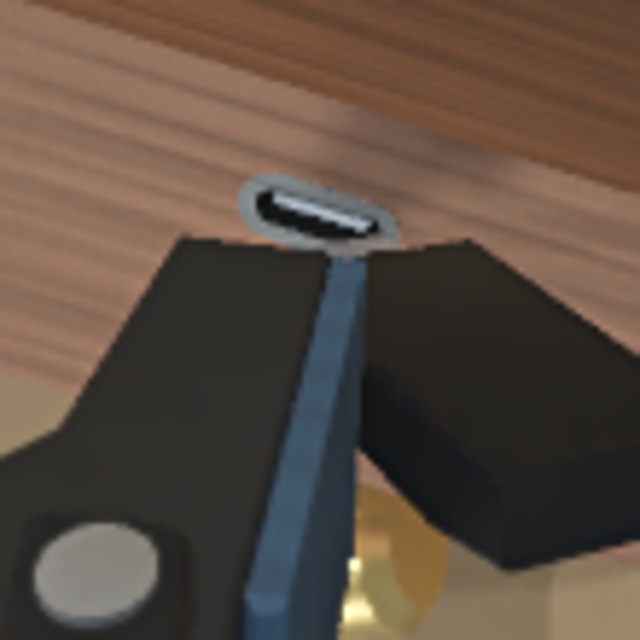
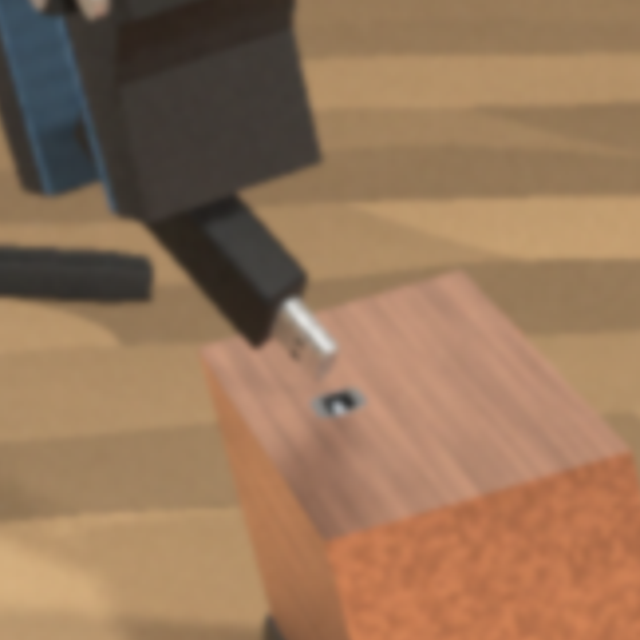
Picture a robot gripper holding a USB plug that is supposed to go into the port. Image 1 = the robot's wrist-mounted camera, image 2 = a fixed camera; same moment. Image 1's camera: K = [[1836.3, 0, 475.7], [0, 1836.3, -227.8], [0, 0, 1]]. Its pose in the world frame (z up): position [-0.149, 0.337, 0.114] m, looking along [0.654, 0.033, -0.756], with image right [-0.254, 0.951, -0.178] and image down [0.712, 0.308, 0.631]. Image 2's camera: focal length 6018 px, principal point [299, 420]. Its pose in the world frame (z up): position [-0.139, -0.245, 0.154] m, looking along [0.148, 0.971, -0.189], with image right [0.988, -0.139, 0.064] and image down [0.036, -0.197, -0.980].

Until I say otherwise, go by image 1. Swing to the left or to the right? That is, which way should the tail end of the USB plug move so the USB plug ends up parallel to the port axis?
left
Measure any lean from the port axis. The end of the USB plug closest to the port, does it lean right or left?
It leans left.
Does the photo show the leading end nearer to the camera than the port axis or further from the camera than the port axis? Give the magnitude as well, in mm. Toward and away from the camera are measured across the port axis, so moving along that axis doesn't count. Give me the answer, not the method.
further, 0.1 mm
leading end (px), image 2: [327, 366]
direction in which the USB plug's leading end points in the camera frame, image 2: [0.65, 0.74, -0.17]
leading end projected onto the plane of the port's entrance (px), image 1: [340, 227]
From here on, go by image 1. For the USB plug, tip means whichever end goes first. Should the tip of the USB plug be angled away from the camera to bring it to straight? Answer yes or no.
no
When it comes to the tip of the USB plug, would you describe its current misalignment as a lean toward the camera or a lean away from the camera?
Away
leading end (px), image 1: [332, 260]
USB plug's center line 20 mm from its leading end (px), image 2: [198, 219]
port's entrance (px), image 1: [318, 219]
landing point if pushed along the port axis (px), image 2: [336, 399]
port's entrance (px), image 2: [338, 402]
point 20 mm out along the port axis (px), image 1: [259, 430]
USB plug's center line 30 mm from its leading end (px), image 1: [551, 448]
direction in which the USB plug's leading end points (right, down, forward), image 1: [-0.43, -0.07, 0.90]
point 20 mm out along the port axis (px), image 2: [287, 212]
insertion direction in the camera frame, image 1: [0.09, -0.37, 0.93]
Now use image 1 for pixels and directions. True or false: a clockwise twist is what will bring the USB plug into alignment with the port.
True
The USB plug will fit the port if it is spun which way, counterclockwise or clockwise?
clockwise
